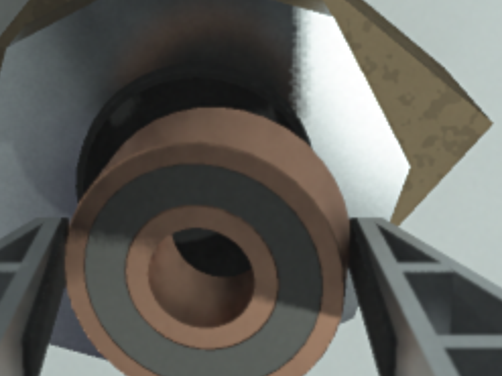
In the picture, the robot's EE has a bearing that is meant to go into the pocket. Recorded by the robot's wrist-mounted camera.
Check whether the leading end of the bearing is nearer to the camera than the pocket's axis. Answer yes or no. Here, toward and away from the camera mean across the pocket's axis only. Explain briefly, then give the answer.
Leading end at (219, 231), pocket at (196, 187)
Gap along the axis ≈ 25.0 mm
Pushed straight in, it lands at (218, 173)
Its miss has a component of 14.0 px nearer to the camera
Scale that way ≈ 5.32 px/mm
Offset = 14.0 / 5.32 = 2.6 mm
So: Yes

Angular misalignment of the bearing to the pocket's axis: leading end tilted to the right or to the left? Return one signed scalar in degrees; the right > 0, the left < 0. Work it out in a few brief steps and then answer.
Leading end at (219, 231)
10 mm back along its center line: (207, 261)
If it were straight, that would be at (220, 260)
The difference has a component of 12.4 px to the left
At about 6.96 px/mm, that's 12.4 / 6.96 = 1.8 mm
Its rear end leans asin(1.8 / 10) = 10° that way, so its leading end points to the right
So: 10

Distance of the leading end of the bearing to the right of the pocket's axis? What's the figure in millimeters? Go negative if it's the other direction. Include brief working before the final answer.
Leading end at (219, 231), pocket at (196, 187)
Gap along the axis ≈ 25.0 mm
Pushed straight in, it lands at (218, 173)
Its miss has a component of 21.2 px to the right
Scale that way ≈ 5.63 px/mm
Offset = 21.2 / 5.63 = 3.8 mm
So: 3.8

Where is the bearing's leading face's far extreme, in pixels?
(218, 348)

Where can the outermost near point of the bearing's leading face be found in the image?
(220, 107)

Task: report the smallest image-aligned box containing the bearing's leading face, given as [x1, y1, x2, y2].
[94, 108, 350, 348]

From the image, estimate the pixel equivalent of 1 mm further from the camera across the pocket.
5.3

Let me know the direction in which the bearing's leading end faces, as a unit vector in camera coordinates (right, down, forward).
[0.18, -0.22, 0.96]
